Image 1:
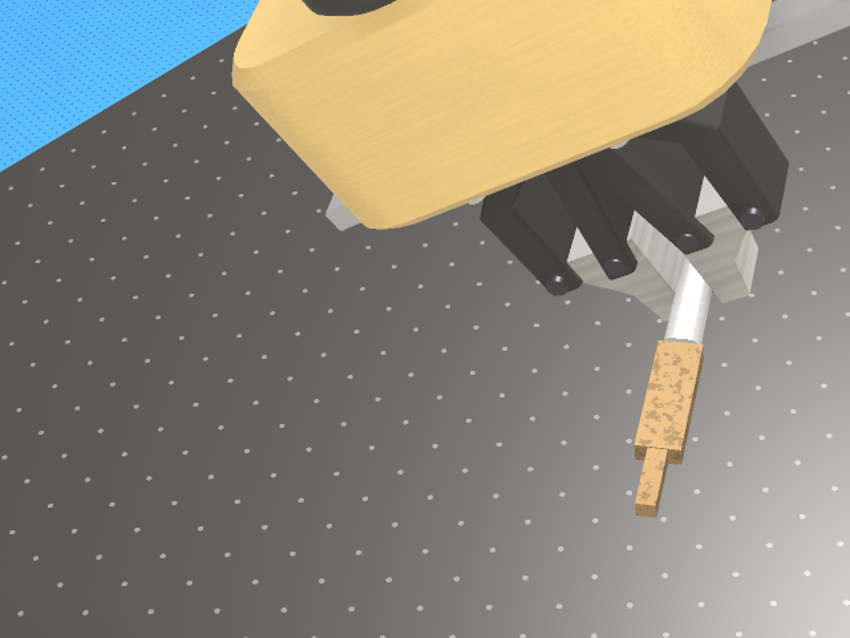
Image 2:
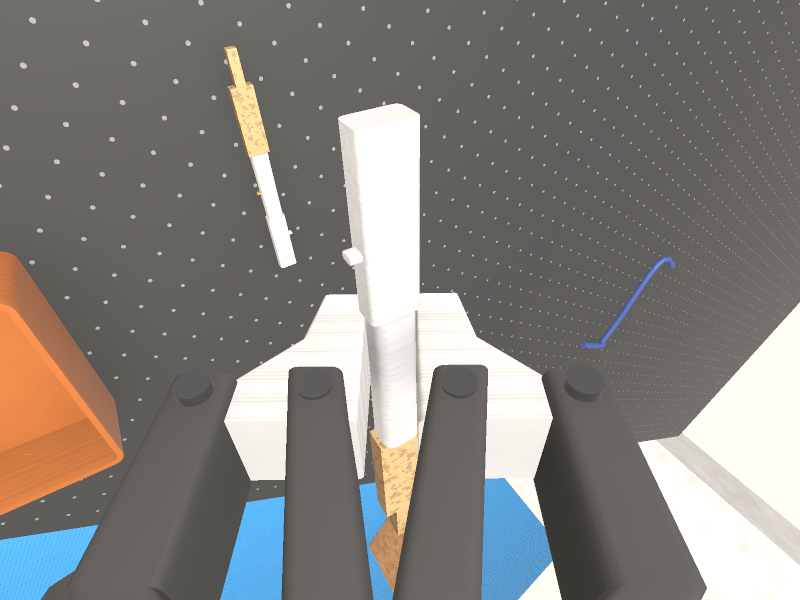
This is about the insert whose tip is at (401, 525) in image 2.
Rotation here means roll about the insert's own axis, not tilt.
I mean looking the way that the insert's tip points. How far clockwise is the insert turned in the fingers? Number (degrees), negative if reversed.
-30.7
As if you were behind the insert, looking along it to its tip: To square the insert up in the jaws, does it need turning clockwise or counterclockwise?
clockwise
